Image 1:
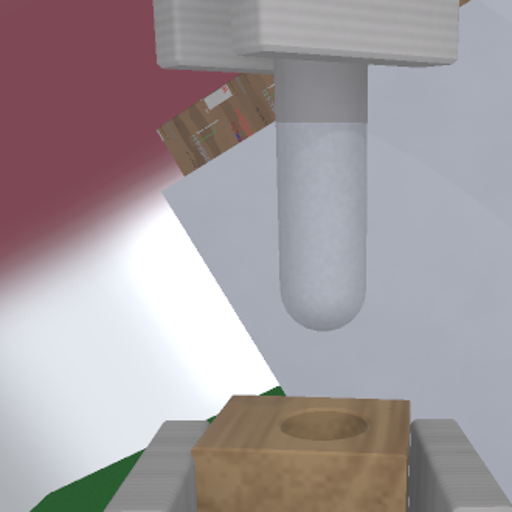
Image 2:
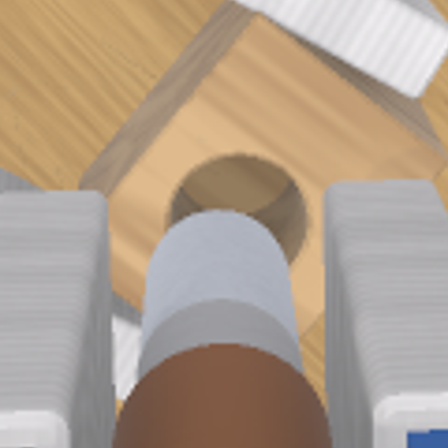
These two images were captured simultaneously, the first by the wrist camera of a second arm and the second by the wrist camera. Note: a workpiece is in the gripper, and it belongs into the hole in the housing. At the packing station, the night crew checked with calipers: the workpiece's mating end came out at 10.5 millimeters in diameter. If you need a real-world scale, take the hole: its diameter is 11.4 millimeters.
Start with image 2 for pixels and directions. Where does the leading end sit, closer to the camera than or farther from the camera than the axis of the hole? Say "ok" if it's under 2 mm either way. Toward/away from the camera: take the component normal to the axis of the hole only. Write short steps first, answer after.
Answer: Image 2: leading end at [217, 260], hole at [238, 223]
Image 1: leading end at [323, 329], hole at [324, 422]
Let g be the gap along the axis, d the offset away from image 2's camera, and s the offset to the right in image 2
s ≈ -1.8 mm
In image 2 it looks 2.6 mm out along the axis: 0.29 g + 0.96 d + 0.02 s = 2.6
In image 1 it looks 11.5 mm out along the axis: 0.94 g + 0.19 d + 0.29 s = 11.5
Solving: g = 13.0 mm, d = -1.2 mm
Final answer: ok
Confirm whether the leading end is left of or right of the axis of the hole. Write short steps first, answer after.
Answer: Leading end at [217, 260], hole at [238, 223]
Gap along the axis ≈ 13.1 mm
Pushed straight in, it lands at [216, 211]
Its miss has a component of 21.9 px left
Scale that way ≈ 12.16 px/mm
Offset = 21.9 / 12.16 = 1.8 mm
Final answer: Left
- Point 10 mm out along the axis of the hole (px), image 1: [323, 349]
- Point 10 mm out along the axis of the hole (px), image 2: [241, 261]
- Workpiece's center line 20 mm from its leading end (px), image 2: [220, 354]
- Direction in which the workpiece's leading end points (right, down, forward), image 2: [-0.09, -0.18, 0.98]
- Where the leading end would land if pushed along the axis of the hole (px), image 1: [324, 428]
